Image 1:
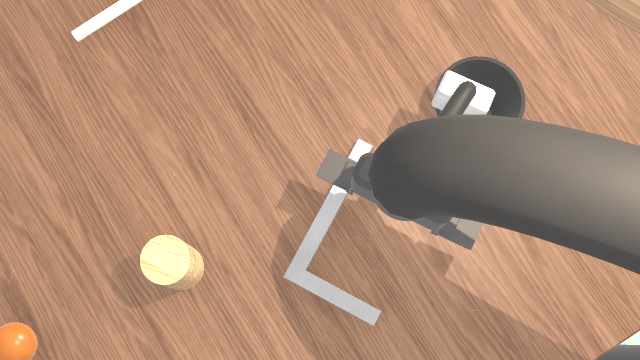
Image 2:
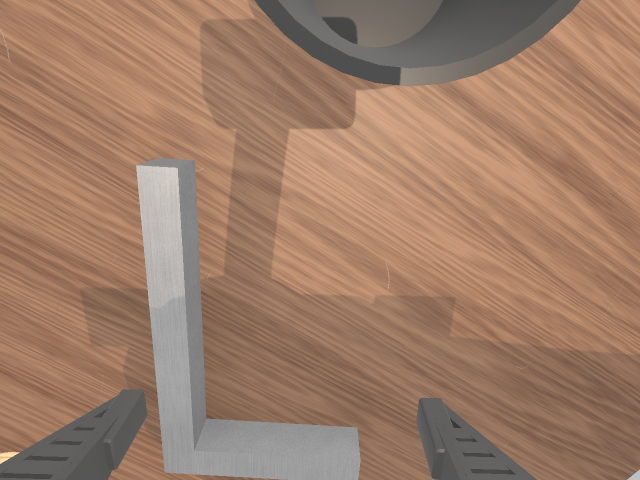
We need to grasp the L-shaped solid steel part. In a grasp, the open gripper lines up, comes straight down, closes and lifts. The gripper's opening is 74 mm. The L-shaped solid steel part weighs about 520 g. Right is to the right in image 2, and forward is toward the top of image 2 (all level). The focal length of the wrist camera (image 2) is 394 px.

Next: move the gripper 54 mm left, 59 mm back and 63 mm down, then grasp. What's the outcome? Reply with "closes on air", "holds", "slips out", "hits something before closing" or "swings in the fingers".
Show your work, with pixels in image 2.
Open fingertips: (107, 406) and (263, 411)
Their height above the table: 12 mm
Way in: clear.
The fingers overlap it by 8 mm from their tips.
Width at the pads: 14 mm
Once gripped, the pads press on it head-on.
Weight: about 520 g
Center of mass: (216, 374), 25 mm horizontally from the middle of where it's gripped
The pads can hold that.
Answer: holds

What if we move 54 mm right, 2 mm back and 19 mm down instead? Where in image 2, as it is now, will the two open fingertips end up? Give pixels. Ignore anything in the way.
(342, 365) and (574, 372)

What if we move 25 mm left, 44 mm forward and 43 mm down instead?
(108, 207) and (325, 213)

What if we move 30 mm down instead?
(184, 340) and (398, 345)

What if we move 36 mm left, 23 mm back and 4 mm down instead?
(45, 454) and (288, 461)

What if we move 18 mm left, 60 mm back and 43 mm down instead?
(167, 443) and (341, 448)

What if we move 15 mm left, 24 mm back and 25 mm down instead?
(142, 406) and (352, 412)

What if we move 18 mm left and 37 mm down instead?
(141, 329) and (345, 334)
